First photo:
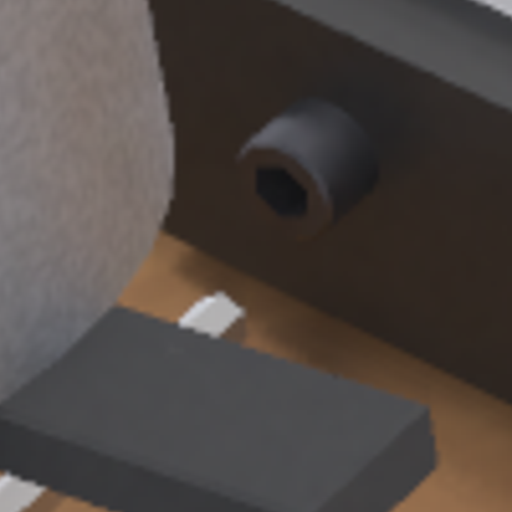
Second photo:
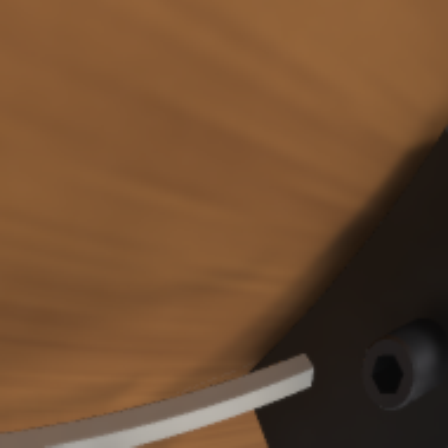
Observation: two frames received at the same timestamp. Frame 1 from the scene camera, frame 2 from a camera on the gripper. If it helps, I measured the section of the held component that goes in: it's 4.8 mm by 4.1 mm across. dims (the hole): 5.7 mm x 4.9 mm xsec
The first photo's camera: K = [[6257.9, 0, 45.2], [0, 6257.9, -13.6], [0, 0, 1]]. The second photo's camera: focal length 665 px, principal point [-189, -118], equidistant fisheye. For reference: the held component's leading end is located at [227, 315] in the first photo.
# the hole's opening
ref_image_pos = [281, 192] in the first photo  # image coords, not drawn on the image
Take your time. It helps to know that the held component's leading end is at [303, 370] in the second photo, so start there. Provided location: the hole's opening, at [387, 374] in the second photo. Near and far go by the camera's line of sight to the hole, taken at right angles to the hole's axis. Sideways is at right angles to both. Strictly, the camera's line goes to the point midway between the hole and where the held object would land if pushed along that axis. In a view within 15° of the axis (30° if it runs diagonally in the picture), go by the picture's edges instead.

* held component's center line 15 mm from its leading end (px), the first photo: [113, 417]
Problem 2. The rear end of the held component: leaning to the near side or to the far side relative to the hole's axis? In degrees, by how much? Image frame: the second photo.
0 degrees
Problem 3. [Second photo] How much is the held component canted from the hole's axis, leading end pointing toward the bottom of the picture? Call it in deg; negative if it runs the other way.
0
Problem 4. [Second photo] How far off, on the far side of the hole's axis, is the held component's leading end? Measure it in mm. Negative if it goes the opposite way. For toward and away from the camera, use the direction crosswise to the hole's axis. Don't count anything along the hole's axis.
+3.0
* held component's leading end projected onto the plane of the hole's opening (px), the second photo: [360, 345]
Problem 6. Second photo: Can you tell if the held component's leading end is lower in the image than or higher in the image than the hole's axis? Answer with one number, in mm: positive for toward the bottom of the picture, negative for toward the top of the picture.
-5.1
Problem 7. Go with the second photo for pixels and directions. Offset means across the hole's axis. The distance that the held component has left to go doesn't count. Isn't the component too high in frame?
Yes
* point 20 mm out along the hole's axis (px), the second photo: [253, 435]
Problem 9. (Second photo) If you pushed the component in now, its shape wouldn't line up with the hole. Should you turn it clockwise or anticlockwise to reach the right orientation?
Turn it clockwise.
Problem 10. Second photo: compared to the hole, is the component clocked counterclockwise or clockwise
counterclockwise
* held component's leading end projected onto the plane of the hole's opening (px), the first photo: [298, 253]
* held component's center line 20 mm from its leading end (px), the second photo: [152, 421]
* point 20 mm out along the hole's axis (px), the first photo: [129, 324]
